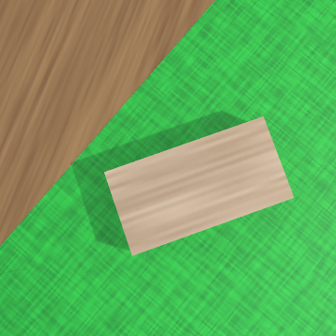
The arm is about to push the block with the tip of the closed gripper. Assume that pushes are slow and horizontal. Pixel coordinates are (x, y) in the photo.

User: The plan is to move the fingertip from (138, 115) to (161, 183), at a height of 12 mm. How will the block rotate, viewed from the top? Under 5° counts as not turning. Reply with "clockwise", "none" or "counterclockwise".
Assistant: counterclockwise
